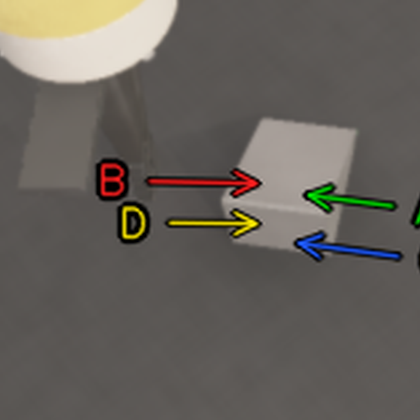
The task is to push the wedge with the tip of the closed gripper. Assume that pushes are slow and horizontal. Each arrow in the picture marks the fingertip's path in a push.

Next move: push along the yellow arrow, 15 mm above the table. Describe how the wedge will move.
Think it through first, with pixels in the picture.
The push goes from (169, 222) to (256, 223).
In the picture, it goes mostly right.
The center of mass is at (289, 189).
The push's line passes below the center of mass.
Pushing right, below the center of mass, turns it counterclockwise.
Answer: It slides, and turns counterclockwise by about 15° (seen from above).
